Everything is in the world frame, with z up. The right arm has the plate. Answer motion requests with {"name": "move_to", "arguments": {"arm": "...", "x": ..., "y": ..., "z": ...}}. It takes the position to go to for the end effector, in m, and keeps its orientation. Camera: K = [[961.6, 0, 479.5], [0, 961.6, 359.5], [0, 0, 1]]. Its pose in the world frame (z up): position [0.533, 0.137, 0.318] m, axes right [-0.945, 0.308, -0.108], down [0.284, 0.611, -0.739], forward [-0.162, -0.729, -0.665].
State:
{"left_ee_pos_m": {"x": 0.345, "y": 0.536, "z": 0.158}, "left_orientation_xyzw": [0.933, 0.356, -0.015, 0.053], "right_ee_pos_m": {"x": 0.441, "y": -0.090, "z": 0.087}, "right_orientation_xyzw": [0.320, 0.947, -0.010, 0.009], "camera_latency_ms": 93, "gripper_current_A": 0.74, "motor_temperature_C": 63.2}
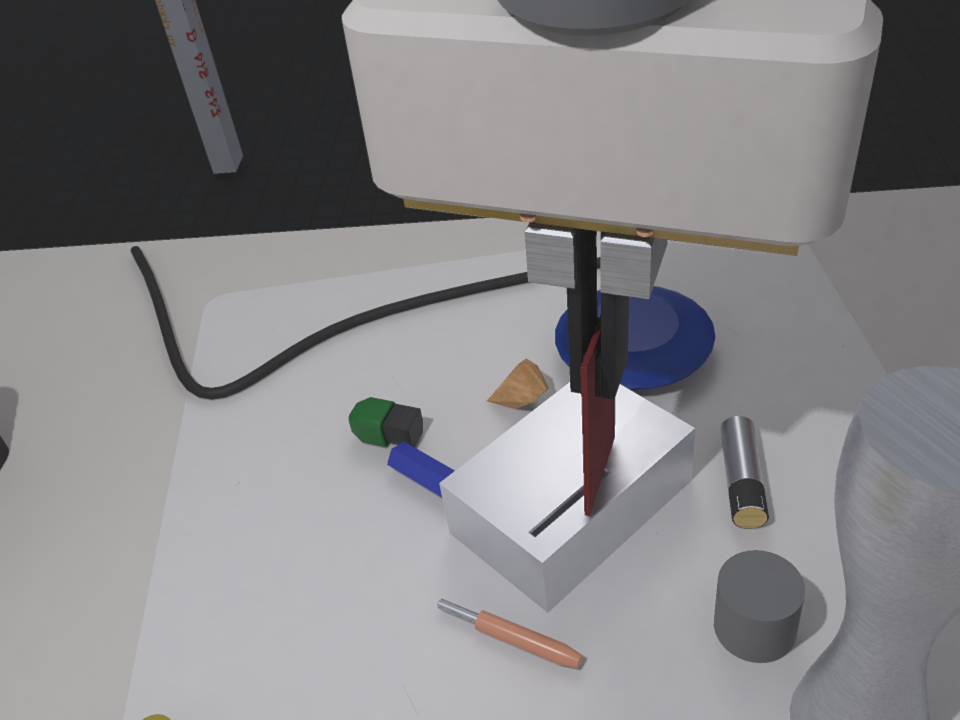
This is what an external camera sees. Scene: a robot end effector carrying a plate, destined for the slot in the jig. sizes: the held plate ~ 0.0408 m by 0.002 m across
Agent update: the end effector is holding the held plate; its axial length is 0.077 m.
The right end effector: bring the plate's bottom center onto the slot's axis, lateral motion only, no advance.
{"name": "move_to", "arguments": {"arm": "right", "x": 0.456, "y": -0.084, "z": 0.087}}
